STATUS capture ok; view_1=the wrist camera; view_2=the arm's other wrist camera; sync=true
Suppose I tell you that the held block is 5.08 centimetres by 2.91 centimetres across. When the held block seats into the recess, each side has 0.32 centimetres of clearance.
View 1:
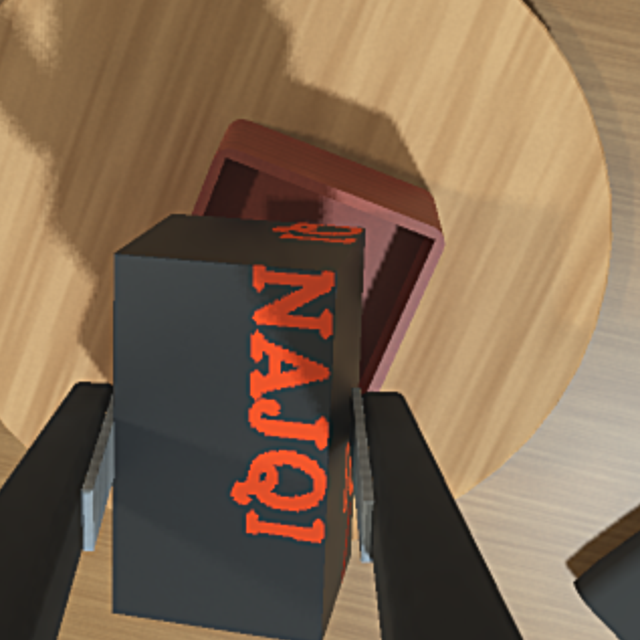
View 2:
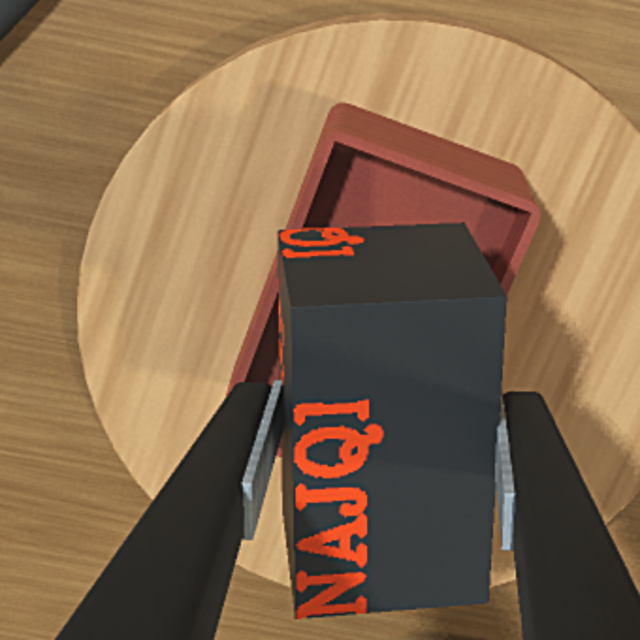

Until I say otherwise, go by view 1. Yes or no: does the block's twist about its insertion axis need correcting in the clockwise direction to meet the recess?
Yes
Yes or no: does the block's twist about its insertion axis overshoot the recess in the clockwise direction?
No
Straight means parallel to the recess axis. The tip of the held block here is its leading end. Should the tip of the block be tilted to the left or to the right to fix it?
The tip should be tilted to the left.
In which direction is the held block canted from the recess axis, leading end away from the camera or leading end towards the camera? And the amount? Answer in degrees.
3 deg away
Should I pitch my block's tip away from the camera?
No.
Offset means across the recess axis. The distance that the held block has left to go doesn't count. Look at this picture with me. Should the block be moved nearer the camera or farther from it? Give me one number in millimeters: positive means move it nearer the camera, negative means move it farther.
-1.6 mm
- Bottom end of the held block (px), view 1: (262, 384)
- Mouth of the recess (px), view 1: (264, 354)
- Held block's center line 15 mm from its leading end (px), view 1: (239, 419)
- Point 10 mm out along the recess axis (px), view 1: (260, 378)
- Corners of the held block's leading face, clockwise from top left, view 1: (172, 213), (365, 227), (351, 554), (167, 528)
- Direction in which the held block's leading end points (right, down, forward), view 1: [0.26, -0.18, 0.95]
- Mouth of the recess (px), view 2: (374, 324)
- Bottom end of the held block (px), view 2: (369, 371)
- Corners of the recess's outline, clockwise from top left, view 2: (334, 140), (532, 212), (409, 492), (225, 429)
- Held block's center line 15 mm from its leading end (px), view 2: (383, 420)
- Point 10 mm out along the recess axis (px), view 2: (373, 348)
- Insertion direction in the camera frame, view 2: [0.02, -0.29, 0.96]
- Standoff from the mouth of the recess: 15.8 mm
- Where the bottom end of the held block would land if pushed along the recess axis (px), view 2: (370, 332)
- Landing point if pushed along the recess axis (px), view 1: (268, 346)
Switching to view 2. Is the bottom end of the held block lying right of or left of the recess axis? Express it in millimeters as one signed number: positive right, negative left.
-0.6
